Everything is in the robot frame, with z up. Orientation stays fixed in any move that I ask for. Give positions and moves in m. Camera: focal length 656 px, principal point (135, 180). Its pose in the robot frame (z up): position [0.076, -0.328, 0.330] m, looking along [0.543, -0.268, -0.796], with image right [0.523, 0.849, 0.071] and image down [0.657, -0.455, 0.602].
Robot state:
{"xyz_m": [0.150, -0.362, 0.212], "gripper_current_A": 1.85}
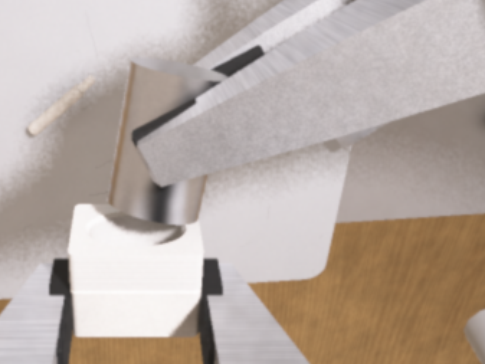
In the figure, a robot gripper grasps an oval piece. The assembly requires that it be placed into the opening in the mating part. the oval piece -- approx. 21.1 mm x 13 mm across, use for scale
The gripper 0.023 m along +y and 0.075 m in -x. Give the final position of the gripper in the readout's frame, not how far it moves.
[0.075, -0.339, 0.212]

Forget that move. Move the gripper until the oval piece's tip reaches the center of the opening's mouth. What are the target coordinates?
[0.151, -0.367, 0.214]
